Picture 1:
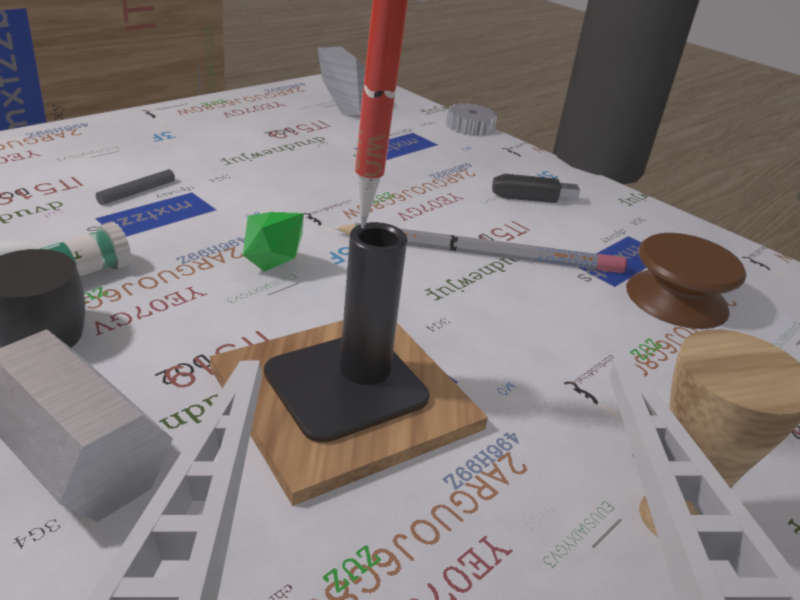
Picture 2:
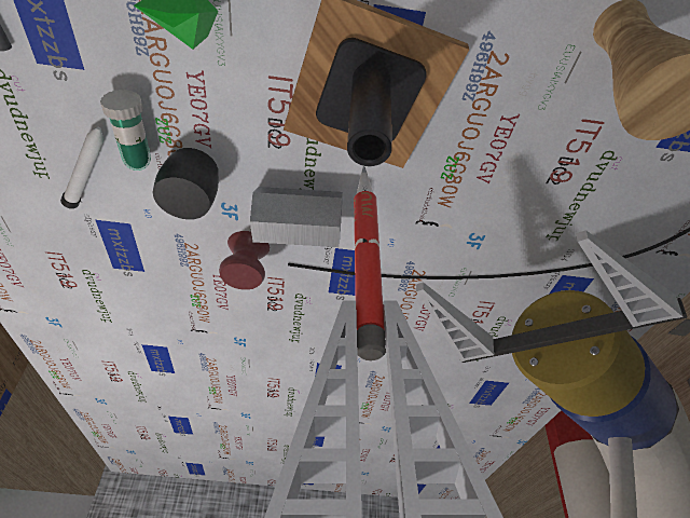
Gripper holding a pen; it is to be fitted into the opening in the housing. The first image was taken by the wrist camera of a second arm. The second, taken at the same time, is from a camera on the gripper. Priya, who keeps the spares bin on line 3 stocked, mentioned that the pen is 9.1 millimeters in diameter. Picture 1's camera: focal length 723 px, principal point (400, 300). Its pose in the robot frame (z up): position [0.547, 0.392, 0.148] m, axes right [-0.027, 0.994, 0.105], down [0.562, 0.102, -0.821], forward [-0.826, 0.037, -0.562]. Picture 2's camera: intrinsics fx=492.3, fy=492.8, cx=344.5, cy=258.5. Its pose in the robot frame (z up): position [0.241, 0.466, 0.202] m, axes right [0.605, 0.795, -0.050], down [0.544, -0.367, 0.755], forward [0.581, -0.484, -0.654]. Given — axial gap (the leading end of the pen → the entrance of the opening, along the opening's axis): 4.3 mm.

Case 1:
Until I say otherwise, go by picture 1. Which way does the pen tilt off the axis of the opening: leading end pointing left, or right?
Left

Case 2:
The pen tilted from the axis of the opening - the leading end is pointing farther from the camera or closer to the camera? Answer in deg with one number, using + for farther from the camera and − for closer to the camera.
2

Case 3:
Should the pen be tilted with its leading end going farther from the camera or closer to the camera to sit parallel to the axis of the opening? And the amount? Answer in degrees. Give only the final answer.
Closer, 2°

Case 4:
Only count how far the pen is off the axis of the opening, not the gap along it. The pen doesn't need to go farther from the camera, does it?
Yes, it does.

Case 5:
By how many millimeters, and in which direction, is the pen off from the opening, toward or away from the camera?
4 mm toward the camera
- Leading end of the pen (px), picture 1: (362, 227)
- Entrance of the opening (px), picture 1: (378, 235)
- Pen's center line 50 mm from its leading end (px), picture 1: (381, 72)
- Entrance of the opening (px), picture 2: (369, 149)
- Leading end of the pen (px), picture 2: (363, 167)
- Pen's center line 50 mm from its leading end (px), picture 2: (367, 258)
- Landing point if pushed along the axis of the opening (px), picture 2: (364, 160)
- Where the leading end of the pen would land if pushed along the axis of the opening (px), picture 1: (361, 239)

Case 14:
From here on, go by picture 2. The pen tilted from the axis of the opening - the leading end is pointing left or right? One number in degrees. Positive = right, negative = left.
-3

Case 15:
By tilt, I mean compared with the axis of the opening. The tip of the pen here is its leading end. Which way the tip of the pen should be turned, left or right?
It should be turned to the right.

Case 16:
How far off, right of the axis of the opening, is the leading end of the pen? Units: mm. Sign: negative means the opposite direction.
-2
